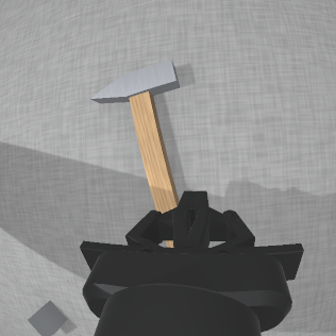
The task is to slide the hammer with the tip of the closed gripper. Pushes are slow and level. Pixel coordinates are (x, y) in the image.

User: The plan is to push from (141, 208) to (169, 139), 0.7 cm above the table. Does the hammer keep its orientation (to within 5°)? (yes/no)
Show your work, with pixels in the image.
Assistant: In the image, it goes mostly up.
The center of mass is at (142, 93).
The push's line passes right of the center of mass.
Pushing up, right of the center of mass, turns it counterclockwise.
Answer: no
